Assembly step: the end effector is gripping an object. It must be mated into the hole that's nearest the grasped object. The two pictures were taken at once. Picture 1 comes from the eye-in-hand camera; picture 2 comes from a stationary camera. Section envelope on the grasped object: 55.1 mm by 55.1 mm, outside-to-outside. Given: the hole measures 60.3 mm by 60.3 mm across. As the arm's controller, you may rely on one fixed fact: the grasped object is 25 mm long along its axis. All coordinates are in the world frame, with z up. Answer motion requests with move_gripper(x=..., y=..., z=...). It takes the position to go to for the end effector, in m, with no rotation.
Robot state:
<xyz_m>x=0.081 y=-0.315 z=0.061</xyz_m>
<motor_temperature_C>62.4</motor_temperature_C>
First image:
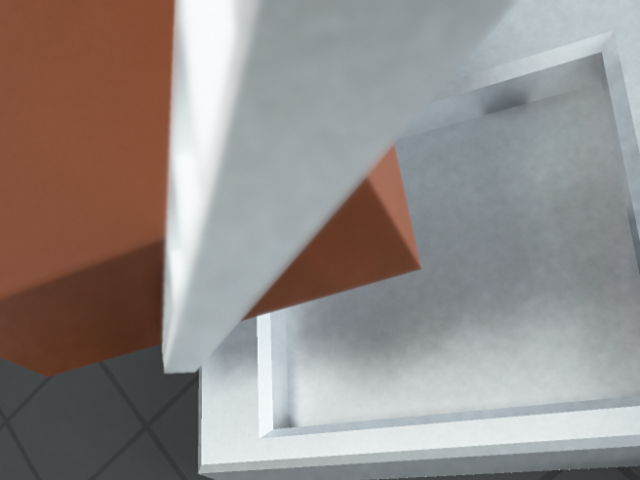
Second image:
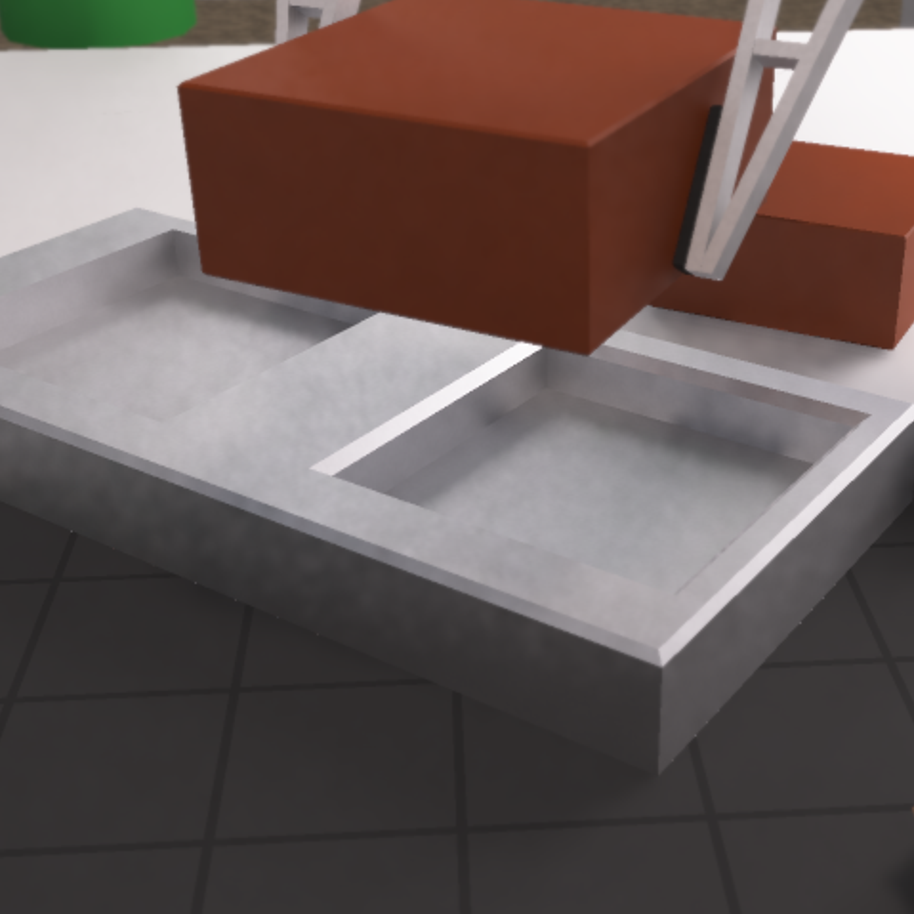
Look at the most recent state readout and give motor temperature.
62.4 C
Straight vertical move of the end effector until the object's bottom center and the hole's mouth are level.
move_gripper(x=0.081, y=-0.315, z=0.020)
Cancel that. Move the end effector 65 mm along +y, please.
move_gripper(x=0.081, y=-0.250, z=0.061)
